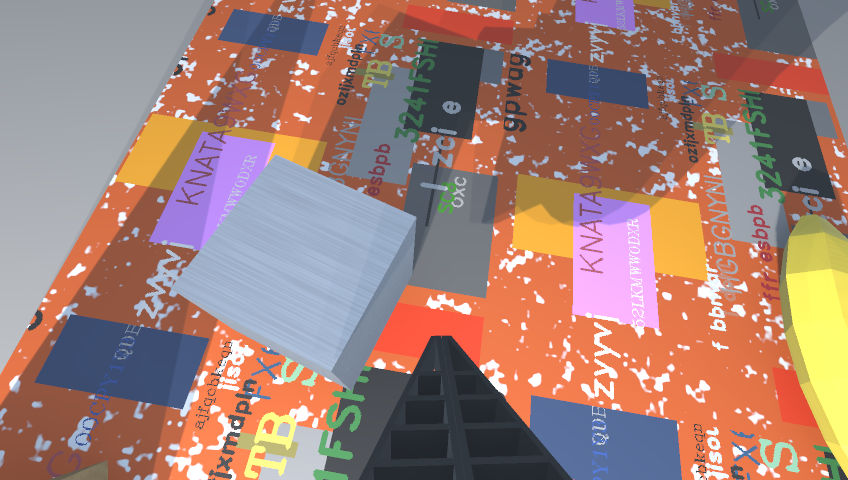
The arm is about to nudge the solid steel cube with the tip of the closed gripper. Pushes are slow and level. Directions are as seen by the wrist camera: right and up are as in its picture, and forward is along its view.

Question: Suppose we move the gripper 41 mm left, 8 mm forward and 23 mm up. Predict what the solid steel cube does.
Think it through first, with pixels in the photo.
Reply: The push goes from (440, 351) to (319, 277).
In the photo, it goes mostly left.
The center of mass is at (315, 280). Projected to the push's height, it's at (311, 271).
The push's line passes through the center of mass.
Pushing left, through the center of mass, slides it with almost no turn.
Answer: It slides along with almost no turn.

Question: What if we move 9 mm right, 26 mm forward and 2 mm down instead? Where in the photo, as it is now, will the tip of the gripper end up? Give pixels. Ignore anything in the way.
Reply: (461, 338)

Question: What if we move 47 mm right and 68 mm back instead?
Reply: (750, 463)

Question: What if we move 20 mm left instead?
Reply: (377, 351)

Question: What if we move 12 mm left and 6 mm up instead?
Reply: (402, 333)
